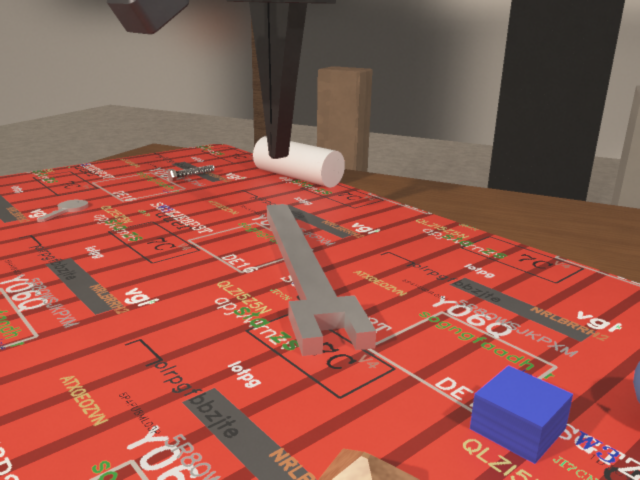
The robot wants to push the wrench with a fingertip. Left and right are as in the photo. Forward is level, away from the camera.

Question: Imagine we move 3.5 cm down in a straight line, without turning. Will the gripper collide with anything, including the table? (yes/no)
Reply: no
